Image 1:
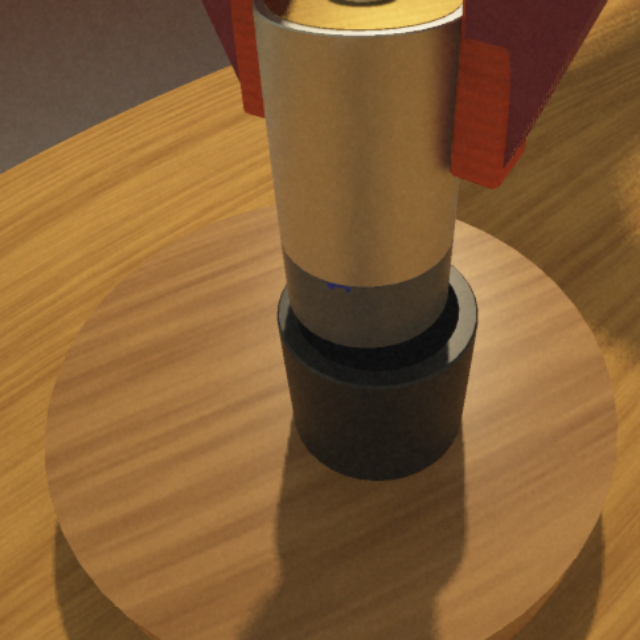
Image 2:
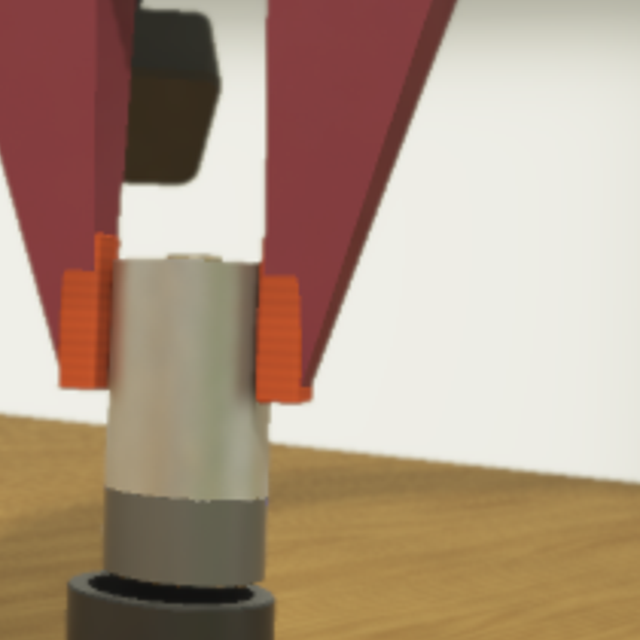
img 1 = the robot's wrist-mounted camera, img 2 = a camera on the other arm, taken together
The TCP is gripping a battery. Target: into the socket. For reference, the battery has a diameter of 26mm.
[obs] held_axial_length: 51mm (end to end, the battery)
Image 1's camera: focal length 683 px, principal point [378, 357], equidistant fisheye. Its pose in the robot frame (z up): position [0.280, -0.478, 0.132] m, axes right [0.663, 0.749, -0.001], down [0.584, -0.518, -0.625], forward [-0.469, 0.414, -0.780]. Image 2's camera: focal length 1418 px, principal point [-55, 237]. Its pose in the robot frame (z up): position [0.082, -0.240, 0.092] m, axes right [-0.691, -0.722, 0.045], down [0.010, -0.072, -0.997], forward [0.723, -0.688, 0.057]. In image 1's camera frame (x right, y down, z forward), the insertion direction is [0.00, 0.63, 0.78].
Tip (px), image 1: [368, 287]
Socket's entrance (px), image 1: [377, 306]
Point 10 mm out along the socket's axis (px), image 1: [377, 261]
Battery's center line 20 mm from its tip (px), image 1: [366, 189]
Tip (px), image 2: [182, 573]
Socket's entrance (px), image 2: [170, 587]
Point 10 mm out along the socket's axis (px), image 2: [172, 525]
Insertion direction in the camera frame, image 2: [-0.05, 1.00, -0.06]
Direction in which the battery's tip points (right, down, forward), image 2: [-0.05, 1.00, -0.06]
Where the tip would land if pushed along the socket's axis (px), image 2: [182, 589]
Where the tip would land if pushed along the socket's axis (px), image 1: [368, 299]
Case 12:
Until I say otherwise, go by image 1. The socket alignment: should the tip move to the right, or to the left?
Right
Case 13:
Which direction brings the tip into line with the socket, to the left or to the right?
Right
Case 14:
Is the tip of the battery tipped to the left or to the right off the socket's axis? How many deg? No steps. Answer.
0 degrees
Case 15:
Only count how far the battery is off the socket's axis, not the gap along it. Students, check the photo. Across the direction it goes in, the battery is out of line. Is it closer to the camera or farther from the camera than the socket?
Farther
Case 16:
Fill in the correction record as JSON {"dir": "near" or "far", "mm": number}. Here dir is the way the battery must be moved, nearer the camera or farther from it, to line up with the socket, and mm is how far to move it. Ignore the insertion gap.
{"dir": "near", "mm": 1.6}
